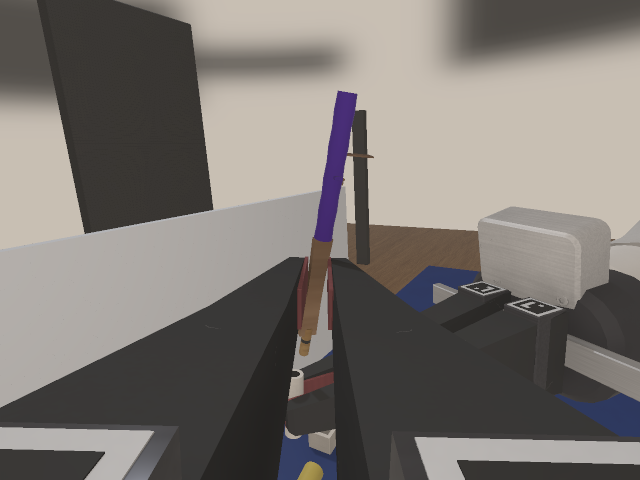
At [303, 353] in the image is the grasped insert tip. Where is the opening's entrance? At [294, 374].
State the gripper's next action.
Swing the grasped insert's back end 7 degrees left and 13 degrees away from the camera, pivoting on its tip. Move the grasped insert 3 mm left and 5 mm towards the camera. Then slide it straight in.
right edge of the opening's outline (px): [299, 373]
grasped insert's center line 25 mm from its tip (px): [313, 296]
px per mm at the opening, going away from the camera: 1.5
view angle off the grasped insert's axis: 50 degrees
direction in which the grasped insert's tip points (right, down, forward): [-0.15, 0.91, 0.39]
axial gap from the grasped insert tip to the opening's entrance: 6 mm
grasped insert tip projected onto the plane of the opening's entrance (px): [303, 366]
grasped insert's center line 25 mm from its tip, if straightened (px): [304, 288]
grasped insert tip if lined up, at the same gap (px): [294, 359]
